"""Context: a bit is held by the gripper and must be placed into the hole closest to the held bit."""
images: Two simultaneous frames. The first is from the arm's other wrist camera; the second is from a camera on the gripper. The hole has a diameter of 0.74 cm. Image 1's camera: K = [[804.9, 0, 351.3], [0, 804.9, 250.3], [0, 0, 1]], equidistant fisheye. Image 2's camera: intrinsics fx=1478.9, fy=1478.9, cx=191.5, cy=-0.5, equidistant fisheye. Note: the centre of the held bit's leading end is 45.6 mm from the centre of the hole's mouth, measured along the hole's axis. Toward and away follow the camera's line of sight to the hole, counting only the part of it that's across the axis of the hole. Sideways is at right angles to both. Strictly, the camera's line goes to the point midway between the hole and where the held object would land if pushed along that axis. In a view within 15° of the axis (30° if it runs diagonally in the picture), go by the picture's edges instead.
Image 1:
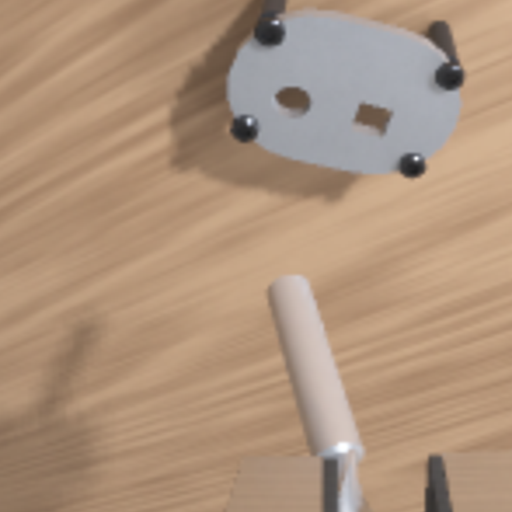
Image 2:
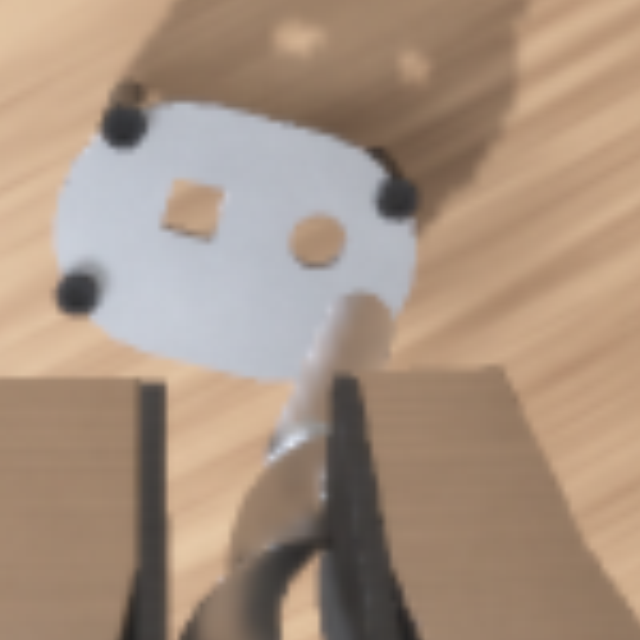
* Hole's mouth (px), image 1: x=292, y=102
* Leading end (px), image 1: x=287, y=287
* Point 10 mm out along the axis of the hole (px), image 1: x=290, y=131
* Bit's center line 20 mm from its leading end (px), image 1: x=316, y=386
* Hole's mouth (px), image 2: x=318, y=242
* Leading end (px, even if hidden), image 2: x=360, y=324
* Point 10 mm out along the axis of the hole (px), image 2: x=326, y=265
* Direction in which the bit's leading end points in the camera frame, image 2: [0.22, -0.12, 0.97]
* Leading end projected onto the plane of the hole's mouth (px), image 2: x=314, y=203
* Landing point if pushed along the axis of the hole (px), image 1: x=296, y=123
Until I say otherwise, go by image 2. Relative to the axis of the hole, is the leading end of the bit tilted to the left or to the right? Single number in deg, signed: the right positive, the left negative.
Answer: 13
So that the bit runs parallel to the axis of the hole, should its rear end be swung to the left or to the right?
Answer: Right
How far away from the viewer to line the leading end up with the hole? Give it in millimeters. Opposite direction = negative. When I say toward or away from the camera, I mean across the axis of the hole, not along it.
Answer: 5.0
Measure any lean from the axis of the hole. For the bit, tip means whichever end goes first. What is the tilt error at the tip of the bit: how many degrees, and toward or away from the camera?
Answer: 5° away from the camera
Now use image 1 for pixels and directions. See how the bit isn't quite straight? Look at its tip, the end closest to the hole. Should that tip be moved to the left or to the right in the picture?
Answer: Right
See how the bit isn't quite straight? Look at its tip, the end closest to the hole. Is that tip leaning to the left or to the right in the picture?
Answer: Left
